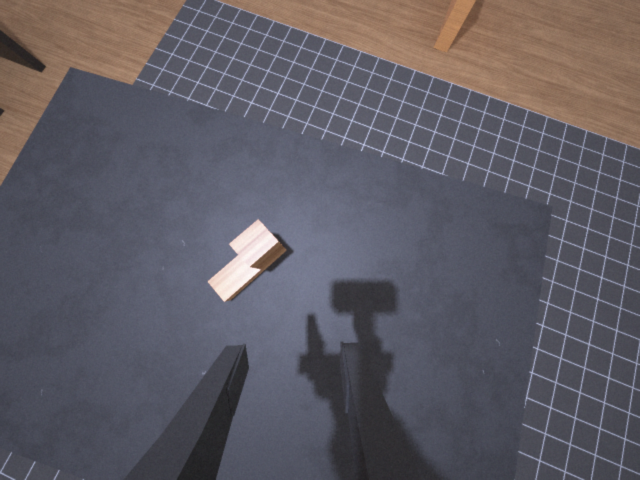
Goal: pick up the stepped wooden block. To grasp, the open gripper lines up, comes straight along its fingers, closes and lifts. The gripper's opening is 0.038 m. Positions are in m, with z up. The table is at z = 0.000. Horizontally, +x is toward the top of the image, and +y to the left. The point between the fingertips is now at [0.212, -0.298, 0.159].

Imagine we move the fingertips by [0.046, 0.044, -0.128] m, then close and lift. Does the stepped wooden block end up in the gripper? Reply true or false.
false

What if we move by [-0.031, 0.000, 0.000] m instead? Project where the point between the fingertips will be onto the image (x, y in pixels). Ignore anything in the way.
[292, 439]

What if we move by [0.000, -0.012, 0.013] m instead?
[325, 365]

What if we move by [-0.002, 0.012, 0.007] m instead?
[261, 364]

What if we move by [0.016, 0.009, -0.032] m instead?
[283, 307]

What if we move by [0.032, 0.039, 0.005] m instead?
[199, 276]

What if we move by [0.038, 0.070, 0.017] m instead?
[100, 258]

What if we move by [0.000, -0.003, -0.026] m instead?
[304, 339]

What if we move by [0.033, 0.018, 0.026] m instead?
[231, 269]
